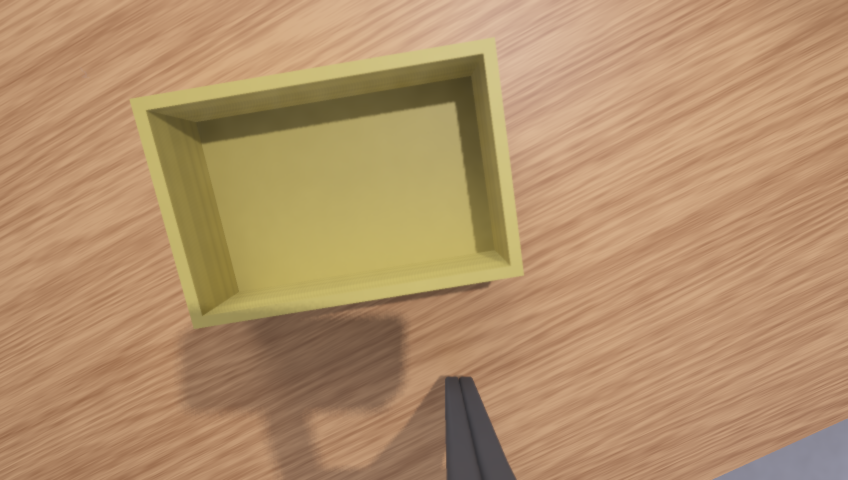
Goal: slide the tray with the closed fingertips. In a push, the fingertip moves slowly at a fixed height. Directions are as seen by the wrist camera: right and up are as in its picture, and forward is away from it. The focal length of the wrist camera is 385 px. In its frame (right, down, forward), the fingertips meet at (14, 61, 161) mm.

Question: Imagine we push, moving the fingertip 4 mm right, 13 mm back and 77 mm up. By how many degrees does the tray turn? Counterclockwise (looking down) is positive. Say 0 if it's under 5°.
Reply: 24

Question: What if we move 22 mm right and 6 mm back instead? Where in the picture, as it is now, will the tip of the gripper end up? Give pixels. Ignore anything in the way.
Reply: (514, 391)

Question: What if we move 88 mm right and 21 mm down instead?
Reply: (668, 434)
